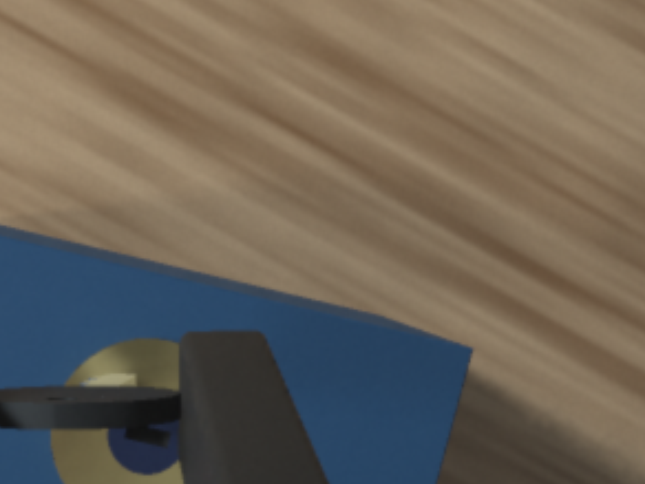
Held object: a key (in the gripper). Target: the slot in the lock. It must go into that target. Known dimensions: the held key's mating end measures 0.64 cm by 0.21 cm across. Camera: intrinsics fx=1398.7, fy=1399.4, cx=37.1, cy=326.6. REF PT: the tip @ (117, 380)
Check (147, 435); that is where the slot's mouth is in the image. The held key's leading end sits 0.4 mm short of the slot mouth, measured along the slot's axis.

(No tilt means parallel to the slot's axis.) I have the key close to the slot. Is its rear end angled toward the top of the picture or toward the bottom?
Top

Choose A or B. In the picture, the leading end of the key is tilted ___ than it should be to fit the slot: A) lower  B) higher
A

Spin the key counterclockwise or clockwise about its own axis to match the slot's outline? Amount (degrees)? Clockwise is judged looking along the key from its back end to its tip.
15° clockwise

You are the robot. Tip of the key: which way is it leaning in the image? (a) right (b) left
a

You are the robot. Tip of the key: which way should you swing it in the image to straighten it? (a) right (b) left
b

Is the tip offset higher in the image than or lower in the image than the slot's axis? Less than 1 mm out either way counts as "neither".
higher
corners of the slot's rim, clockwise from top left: (127, 422), (171, 432), (167, 448), (123, 438)
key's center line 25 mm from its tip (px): (93, 394)
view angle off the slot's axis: 12°
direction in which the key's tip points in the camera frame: [0.18, -0.04, 0.98]
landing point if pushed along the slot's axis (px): (117, 380)
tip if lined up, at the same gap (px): (147, 435)
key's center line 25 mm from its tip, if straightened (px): (133, 407)
